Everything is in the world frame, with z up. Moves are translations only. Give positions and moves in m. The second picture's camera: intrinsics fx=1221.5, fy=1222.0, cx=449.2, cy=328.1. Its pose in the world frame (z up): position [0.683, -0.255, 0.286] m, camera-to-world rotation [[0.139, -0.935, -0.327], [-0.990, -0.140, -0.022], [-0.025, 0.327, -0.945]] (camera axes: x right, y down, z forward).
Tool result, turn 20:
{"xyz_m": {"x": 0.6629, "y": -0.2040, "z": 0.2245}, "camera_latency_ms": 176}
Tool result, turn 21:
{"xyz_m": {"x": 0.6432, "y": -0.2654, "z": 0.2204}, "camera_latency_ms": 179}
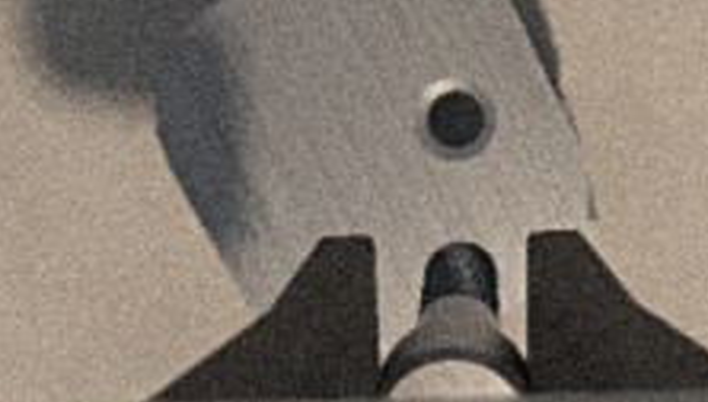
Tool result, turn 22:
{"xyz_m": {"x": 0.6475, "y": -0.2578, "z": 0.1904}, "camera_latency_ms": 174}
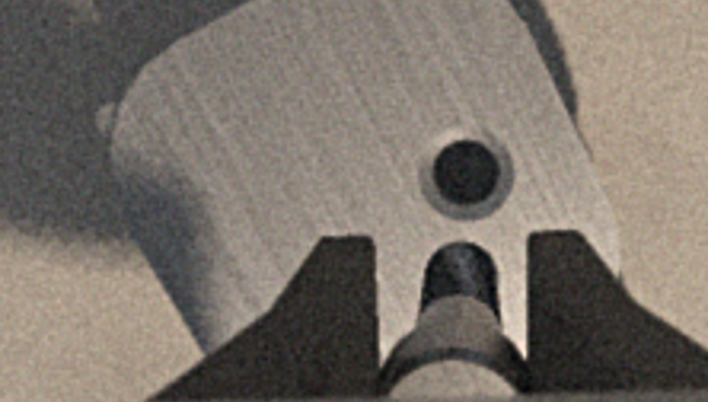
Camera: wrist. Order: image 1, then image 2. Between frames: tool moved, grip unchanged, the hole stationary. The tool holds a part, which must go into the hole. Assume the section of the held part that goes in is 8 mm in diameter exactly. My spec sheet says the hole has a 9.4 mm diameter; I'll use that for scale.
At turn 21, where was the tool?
{"x": 0.6432, "y": -0.2654, "z": 0.2204}

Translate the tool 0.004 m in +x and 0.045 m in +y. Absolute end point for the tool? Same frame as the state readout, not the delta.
{"x": 0.6515, "y": -0.2128, "z": 0.1904}

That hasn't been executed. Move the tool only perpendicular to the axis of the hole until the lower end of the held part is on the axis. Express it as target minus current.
{"x": 0.0014, "y": 0.0003, "z": 0.0000}
